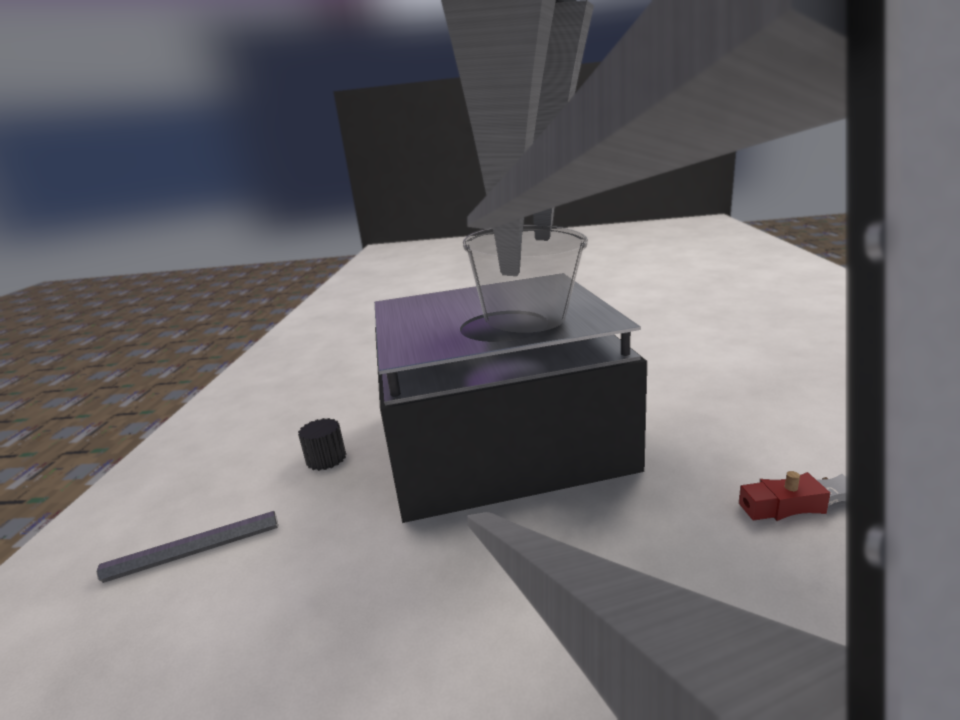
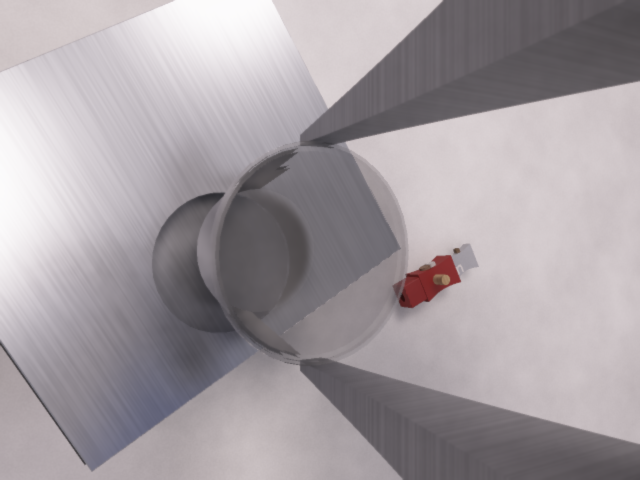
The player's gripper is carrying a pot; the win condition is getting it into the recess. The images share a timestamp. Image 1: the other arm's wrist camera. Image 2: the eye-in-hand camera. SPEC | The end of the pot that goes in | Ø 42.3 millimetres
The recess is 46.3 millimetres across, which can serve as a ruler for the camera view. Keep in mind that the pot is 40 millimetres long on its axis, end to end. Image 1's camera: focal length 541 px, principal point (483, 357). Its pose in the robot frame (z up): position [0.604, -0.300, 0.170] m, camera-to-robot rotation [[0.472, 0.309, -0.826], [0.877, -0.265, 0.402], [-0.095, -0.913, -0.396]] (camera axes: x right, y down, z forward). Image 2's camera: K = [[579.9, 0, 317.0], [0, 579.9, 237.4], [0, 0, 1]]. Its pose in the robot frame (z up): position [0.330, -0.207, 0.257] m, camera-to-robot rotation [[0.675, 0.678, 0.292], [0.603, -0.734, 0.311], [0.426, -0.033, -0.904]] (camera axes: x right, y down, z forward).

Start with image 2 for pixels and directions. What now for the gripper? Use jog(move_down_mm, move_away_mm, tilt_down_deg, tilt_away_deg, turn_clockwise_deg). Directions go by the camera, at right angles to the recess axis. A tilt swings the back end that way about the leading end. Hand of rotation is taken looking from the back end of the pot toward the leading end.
jog(3.8, -10.7, -2, -4, 0)
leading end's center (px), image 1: (524, 315)
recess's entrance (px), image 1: (503, 325)
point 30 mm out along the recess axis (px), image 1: (498, 269)
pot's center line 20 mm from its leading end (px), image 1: (524, 279)
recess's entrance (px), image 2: (224, 262)
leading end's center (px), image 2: (259, 250)
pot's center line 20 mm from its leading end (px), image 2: (286, 251)
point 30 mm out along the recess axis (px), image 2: (254, 263)
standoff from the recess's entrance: 4 mm
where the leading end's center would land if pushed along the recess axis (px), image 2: (255, 250)
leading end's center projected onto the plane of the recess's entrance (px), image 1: (525, 323)
